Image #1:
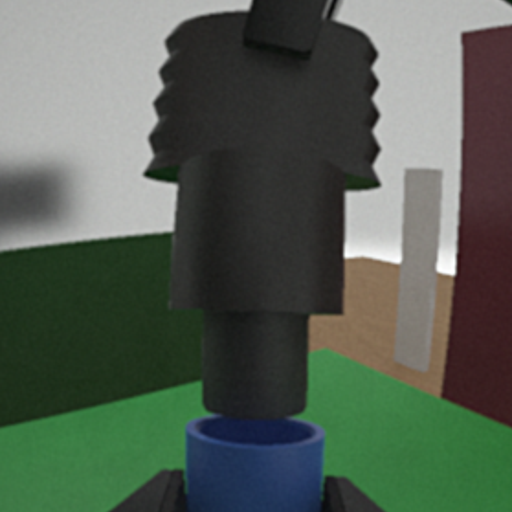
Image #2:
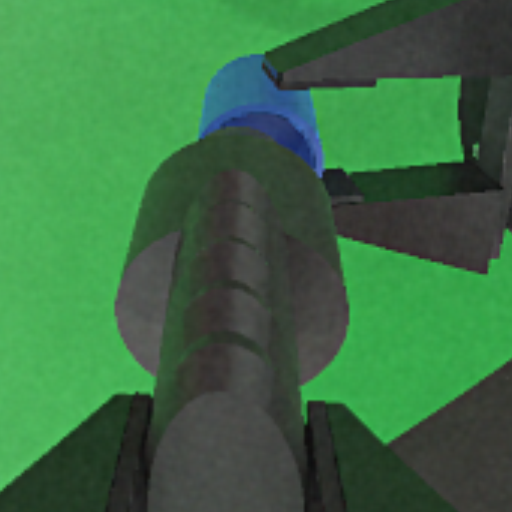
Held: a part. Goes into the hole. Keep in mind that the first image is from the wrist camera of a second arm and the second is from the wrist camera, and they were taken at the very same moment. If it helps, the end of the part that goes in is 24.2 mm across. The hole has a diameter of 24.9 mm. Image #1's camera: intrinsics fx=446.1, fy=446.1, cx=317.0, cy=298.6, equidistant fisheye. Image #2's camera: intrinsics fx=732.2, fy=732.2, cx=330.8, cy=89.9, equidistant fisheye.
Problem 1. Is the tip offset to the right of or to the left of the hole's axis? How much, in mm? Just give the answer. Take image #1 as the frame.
left, 0.4 mm

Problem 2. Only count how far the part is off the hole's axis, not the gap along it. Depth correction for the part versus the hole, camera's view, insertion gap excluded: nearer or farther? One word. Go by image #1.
nearer

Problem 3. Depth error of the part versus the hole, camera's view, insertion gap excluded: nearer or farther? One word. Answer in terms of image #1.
farther

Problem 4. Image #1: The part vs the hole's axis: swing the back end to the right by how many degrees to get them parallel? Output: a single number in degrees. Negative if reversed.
1

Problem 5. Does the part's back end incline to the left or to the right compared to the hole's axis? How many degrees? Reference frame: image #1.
left, 1 degree
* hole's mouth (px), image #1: x=255, y=428
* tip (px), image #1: x=254, y=408
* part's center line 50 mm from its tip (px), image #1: x=261, y=192
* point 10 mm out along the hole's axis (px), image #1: x=257, y=383
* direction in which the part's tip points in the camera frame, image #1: [-0.03, 1.00, -0.05]
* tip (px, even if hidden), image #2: x=238, y=171
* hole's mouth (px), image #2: x=259, y=164
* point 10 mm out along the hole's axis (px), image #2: x=259, y=184
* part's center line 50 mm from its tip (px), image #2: x=232, y=308
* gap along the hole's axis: 3.5 mm
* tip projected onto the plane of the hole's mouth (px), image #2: x=238, y=165
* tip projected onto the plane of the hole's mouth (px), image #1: x=253, y=423

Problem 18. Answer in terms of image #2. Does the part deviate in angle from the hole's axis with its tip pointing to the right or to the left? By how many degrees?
0 degrees
